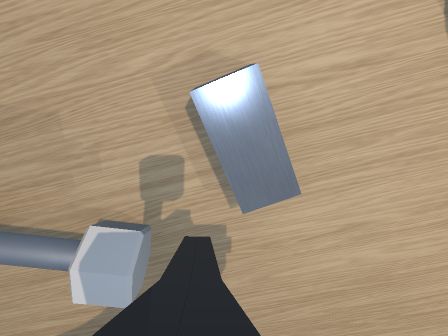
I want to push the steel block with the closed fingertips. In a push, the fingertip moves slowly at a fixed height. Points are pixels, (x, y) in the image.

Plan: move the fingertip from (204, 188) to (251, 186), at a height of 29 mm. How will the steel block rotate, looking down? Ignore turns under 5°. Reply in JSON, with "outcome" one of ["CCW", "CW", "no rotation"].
{"outcome": "CCW"}
